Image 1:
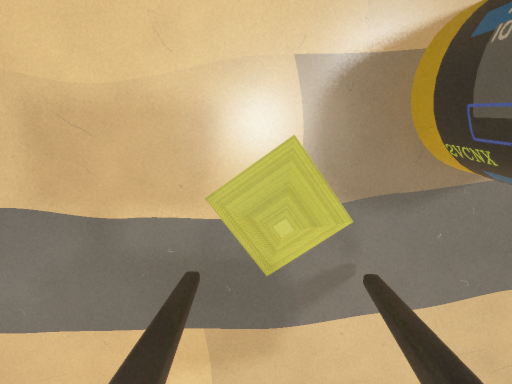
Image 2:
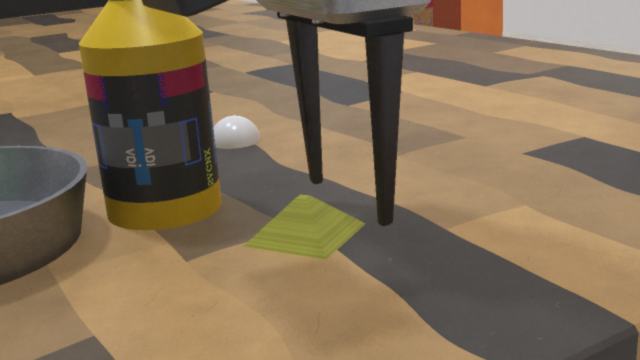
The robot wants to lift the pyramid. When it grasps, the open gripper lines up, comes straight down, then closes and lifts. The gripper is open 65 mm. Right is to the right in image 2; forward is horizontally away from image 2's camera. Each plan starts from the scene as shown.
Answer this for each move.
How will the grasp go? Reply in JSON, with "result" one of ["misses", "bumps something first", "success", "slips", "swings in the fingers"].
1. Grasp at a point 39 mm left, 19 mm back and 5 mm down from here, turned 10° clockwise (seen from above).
{"result": "slips"}
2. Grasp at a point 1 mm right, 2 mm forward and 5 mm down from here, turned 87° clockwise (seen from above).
{"result": "bumps something first"}
